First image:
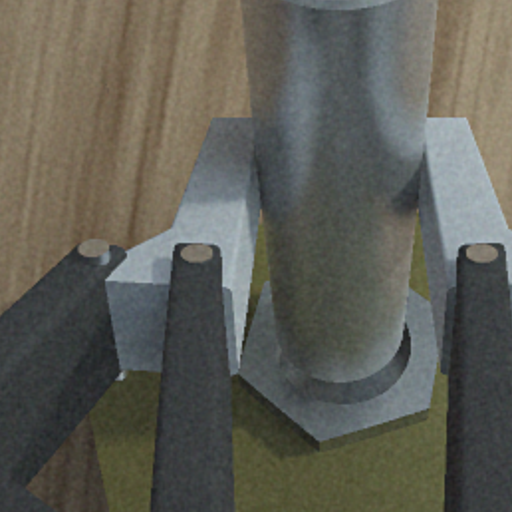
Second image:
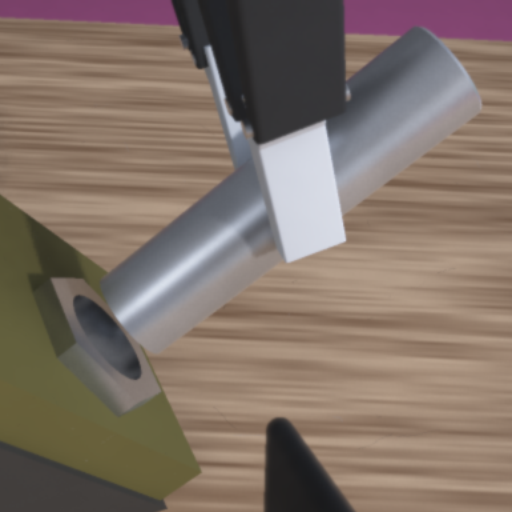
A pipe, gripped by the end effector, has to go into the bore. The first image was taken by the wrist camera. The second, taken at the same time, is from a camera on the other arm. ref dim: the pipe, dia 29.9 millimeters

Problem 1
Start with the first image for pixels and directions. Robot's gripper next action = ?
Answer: It's lined up and straight, so push it straight in.
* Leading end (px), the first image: [339, 325]
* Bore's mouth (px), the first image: [343, 343]
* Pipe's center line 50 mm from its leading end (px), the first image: [339, 203]
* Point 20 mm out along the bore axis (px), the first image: [343, 304]
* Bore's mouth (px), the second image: [108, 336]
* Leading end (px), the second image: [131, 315]
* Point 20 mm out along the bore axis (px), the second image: [156, 299]
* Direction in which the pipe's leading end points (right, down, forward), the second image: [-0.76, 0.59, 0.27]
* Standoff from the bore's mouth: 10 mm
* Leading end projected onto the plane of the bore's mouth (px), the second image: [106, 334]
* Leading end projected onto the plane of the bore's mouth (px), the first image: [339, 345]

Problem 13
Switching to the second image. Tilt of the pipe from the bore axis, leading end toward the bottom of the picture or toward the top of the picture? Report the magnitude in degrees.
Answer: 0°

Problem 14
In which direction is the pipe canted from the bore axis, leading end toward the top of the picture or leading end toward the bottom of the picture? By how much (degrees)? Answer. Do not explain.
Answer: 0°
